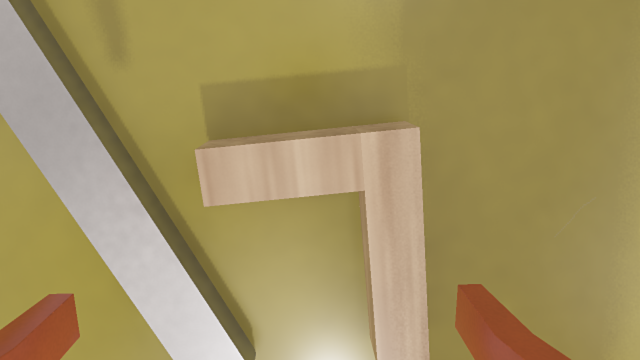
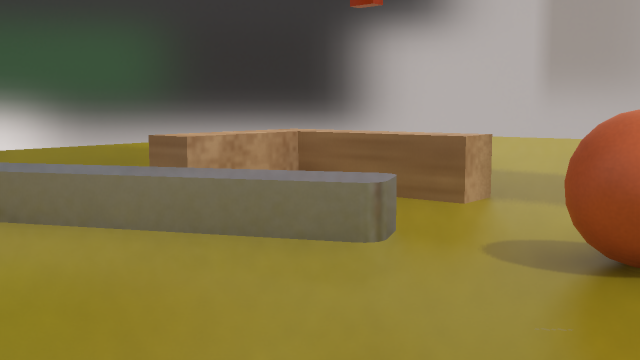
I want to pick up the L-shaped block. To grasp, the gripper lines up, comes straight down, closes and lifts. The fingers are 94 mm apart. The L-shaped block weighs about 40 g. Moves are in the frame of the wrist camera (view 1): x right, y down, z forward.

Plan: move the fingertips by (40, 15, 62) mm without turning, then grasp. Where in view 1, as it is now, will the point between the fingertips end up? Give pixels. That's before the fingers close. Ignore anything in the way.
(391, 302)

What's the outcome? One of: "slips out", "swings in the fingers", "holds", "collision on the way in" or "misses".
holds

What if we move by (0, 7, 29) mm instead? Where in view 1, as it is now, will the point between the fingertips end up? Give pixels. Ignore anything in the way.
(279, 305)

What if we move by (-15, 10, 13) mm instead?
(219, 333)

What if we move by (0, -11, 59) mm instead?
(286, 235)

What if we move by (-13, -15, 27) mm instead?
(238, 236)

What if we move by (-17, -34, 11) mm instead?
(213, 175)
